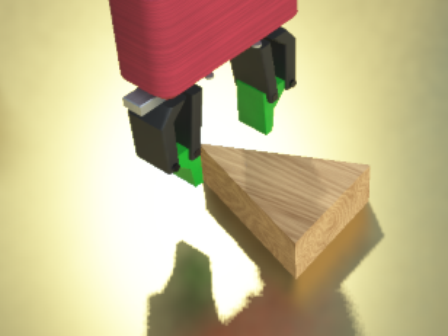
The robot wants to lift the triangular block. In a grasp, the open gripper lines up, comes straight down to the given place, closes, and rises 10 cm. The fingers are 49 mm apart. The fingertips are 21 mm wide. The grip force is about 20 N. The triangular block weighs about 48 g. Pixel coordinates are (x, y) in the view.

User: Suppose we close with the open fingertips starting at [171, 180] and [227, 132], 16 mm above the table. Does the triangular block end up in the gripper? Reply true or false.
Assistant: true
